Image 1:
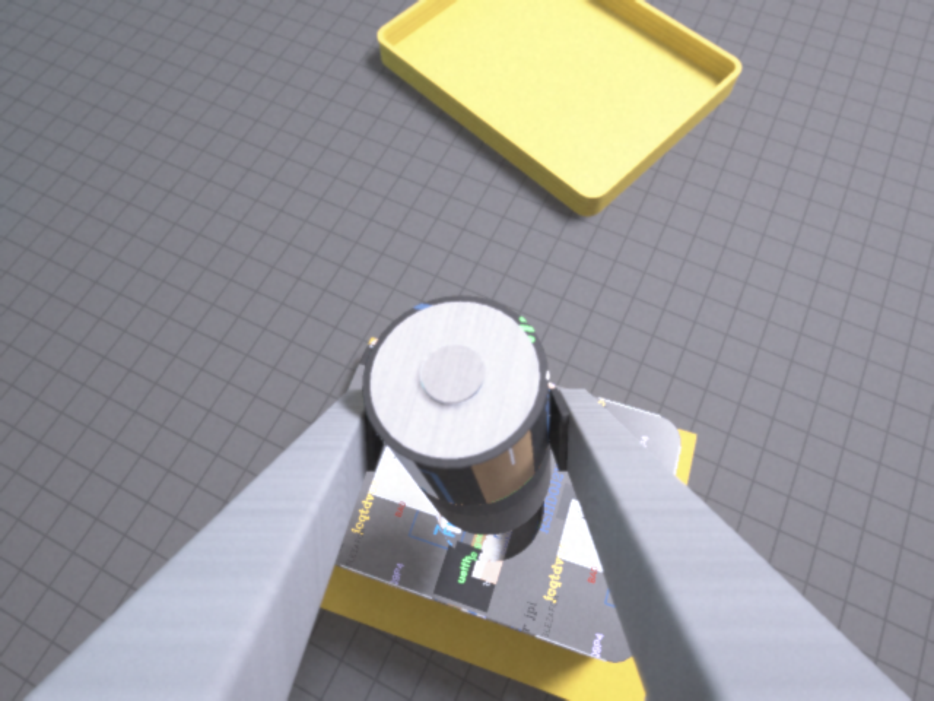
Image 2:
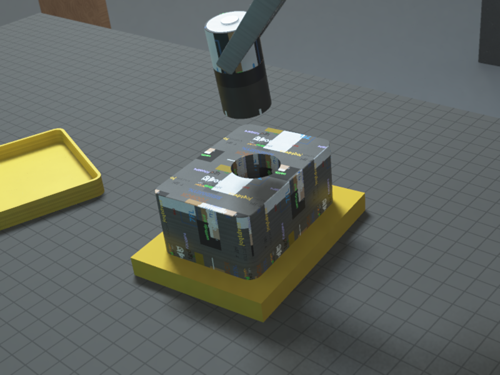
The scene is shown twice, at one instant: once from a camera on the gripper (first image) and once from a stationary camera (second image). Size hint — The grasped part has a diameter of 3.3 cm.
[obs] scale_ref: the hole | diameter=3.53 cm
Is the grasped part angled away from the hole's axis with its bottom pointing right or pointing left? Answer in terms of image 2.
right
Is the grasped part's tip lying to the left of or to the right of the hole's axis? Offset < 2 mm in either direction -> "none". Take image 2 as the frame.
none
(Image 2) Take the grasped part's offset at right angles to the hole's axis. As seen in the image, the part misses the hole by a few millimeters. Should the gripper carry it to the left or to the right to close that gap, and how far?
To the right, 1.2 mm
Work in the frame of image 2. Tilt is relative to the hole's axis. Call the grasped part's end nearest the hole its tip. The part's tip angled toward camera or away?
away
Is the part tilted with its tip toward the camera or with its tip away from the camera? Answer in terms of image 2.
It's tilted 4° with its tip away from the camera.
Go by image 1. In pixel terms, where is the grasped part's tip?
(487, 470)
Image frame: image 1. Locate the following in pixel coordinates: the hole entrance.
(490, 505)
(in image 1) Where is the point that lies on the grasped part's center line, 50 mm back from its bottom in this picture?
(461, 398)
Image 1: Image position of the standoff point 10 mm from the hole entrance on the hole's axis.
(490, 499)
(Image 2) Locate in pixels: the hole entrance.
(255, 165)
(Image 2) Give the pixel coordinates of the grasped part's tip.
(247, 106)
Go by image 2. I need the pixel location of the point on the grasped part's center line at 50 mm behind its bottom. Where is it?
(233, 37)
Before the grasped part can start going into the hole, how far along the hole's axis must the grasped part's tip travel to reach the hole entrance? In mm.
45.8 mm
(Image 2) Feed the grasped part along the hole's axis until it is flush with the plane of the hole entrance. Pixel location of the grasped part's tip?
(254, 166)
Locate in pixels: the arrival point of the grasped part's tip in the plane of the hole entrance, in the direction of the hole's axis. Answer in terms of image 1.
(487, 502)
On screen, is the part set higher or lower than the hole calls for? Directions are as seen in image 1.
higher
